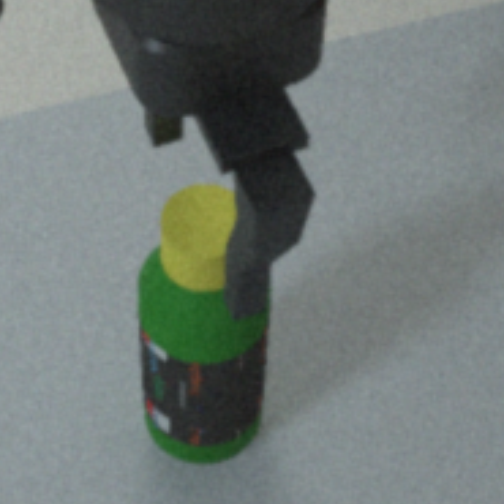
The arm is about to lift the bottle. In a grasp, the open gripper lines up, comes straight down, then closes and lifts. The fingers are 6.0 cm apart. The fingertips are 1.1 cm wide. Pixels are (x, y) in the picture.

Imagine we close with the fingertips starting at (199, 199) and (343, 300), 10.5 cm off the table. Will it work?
No.
